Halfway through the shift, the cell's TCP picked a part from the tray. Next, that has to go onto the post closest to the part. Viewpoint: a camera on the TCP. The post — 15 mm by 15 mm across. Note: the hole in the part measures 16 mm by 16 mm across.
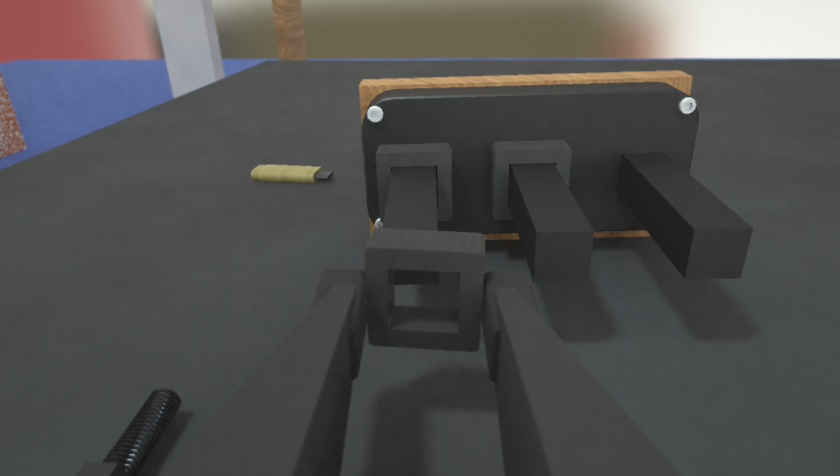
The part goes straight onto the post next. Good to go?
Not yet. Swing the part's back end 4.6 deg right, pivoting on its leading end. Turn it 2.2 deg counterclockwise, as seen from its back end. Move the part 4.5 mm left and 4.1 mm away from the camera. Then push it straight on.
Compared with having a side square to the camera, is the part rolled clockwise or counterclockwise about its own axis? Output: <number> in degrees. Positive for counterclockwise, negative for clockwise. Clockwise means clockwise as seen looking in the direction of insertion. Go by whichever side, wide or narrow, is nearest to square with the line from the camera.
7.3
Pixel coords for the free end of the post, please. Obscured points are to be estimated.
(410, 260)
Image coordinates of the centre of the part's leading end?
(427, 278)
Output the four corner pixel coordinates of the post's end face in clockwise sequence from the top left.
(380, 236), (437, 234), (438, 284), (384, 285)
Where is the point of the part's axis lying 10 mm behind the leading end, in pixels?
(423, 301)
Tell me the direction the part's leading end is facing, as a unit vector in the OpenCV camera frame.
[0.09, -0.44, 0.89]
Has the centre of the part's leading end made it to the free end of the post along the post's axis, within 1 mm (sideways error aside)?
No
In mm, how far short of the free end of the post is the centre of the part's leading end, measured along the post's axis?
16.5 mm
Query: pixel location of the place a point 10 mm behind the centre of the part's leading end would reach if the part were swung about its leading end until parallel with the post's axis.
(427, 301)
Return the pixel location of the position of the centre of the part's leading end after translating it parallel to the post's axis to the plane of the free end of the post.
(427, 247)
